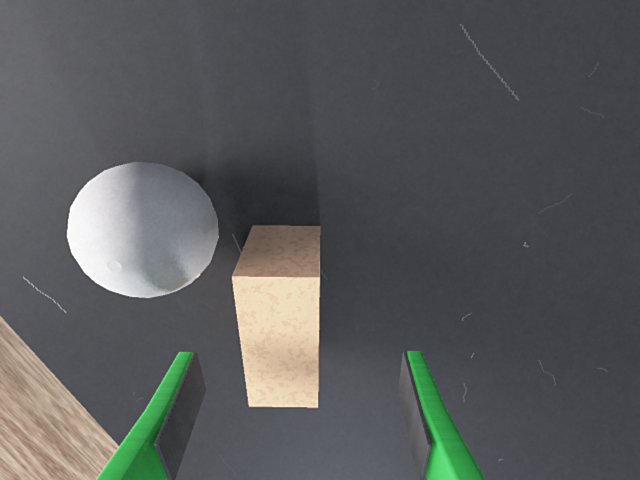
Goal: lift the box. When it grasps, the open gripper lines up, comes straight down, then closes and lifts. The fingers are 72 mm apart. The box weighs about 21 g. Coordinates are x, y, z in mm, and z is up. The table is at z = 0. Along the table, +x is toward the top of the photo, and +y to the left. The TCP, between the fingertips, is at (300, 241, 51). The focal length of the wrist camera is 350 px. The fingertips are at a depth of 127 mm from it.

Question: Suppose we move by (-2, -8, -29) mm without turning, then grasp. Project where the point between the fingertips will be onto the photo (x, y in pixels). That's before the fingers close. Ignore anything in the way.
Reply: (323, 322)

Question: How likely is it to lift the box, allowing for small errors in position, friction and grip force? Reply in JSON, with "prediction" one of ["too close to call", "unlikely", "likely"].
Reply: {"prediction": "likely"}

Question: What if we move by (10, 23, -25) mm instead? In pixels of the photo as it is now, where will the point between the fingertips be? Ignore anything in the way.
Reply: (247, 304)
